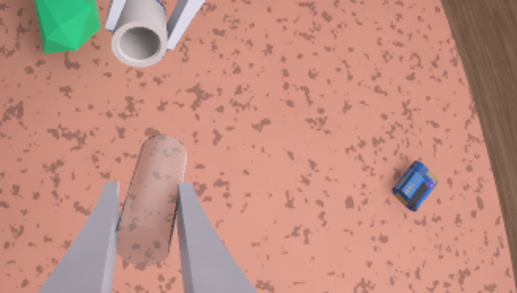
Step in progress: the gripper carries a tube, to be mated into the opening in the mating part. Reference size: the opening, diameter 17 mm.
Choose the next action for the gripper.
Swing the tube's back end 9.4° to the right and 10.1° away from the viewer, pivoting on its tip. Shift the tube 9.5 mm to the left and 1.3 mm away from the viewer. Then push it straight in.
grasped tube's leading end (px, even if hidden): (163, 152)
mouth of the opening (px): (139, 45)
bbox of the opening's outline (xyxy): [119, 28, 159, 60]
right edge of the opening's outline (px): (159, 45)
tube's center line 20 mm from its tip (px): (154, 190)
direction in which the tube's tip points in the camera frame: [0.15, -0.55, 0.82]
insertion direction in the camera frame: [-0.01, -0.69, 0.72]
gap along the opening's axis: 64.1 mm
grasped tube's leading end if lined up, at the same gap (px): (135, 155)
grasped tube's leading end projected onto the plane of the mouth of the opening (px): (161, 42)
